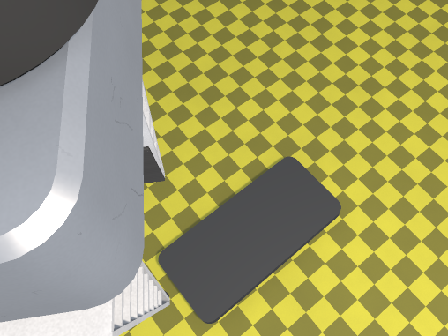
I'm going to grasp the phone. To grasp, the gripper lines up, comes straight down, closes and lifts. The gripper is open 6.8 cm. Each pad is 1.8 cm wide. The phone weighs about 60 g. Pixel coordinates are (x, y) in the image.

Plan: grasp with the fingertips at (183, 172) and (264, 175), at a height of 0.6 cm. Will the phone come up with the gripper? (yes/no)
no
